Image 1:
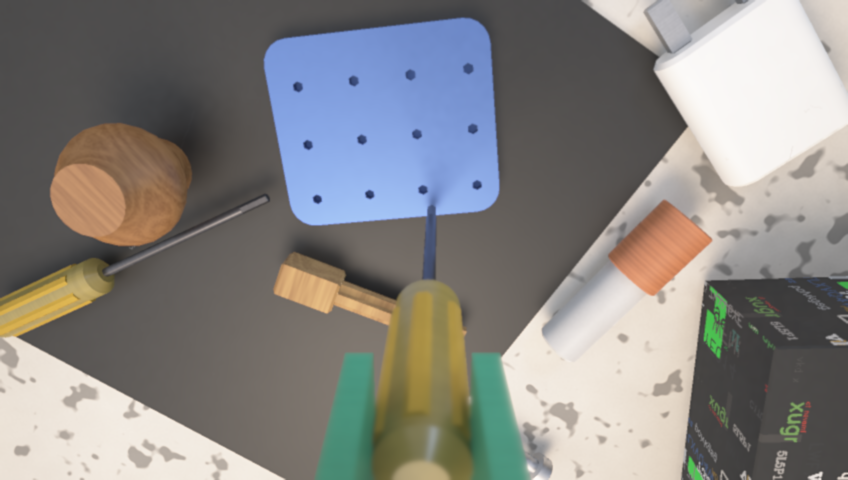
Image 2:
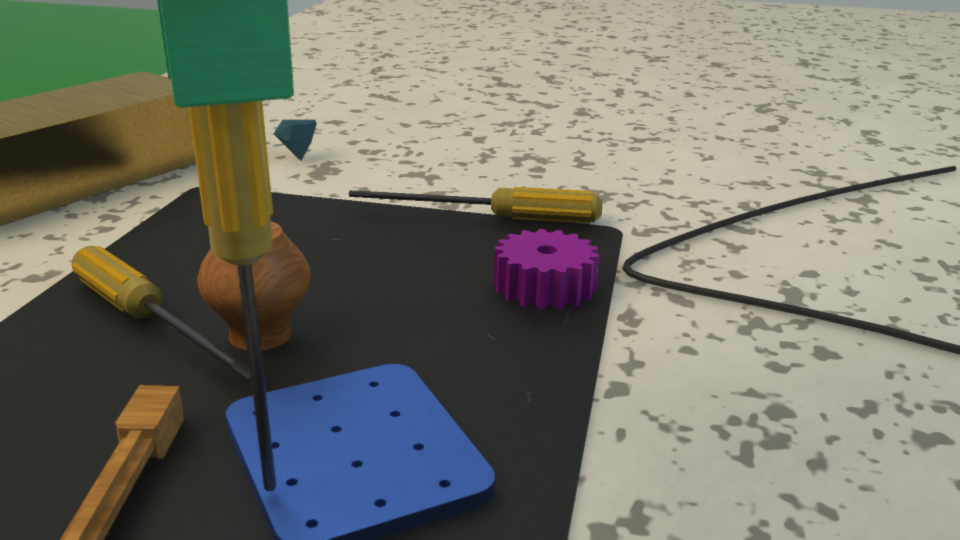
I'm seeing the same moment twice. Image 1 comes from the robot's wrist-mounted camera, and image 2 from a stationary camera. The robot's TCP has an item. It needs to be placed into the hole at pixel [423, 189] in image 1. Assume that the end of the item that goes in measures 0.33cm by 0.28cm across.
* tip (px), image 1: (431,209)
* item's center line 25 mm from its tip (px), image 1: (430,235)
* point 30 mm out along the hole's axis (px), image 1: (417,216)
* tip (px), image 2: (270,488)
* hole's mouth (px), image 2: (291,482)
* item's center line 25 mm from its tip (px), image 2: (261,409)
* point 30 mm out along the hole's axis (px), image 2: (283,387)
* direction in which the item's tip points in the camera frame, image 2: [-0.02, 0.89, 0.46]
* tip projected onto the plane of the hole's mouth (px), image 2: (270,493)
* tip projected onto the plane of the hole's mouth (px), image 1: (431,207)
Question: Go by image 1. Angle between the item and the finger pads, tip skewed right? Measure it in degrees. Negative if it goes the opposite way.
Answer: +2
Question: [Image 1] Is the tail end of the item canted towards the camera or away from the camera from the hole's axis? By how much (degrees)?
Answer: 1° away
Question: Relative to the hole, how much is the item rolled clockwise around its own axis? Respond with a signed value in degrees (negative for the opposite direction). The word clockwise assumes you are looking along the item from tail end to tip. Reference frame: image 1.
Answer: +6
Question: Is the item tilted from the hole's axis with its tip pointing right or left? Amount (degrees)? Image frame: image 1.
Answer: 2° left
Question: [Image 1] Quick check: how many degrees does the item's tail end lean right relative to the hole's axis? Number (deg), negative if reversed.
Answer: +2
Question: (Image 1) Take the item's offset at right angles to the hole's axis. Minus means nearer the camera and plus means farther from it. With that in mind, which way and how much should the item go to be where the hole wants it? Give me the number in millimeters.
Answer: -5.5 mm
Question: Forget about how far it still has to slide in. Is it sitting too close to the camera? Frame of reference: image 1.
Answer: No
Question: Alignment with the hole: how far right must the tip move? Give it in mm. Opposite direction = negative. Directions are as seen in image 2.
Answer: +5.6
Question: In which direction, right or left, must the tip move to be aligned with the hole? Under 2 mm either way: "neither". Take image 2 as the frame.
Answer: right
